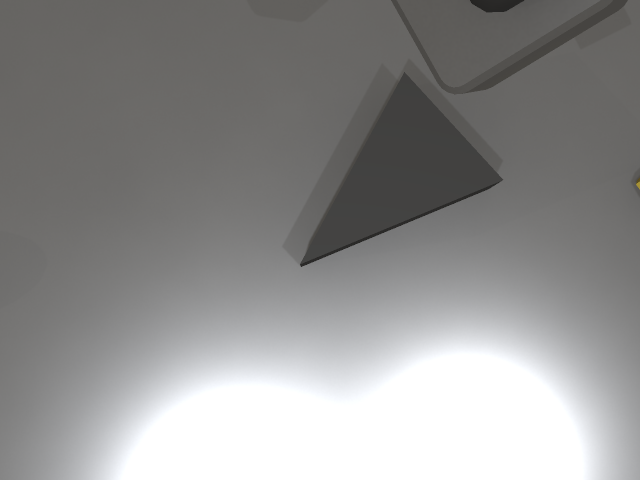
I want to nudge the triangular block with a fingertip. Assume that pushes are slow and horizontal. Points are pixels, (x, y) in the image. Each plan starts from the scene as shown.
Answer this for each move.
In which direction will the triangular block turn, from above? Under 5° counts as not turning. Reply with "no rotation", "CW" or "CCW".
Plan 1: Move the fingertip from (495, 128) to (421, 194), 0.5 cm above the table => CW
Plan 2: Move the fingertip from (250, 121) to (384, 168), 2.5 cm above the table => no rotation
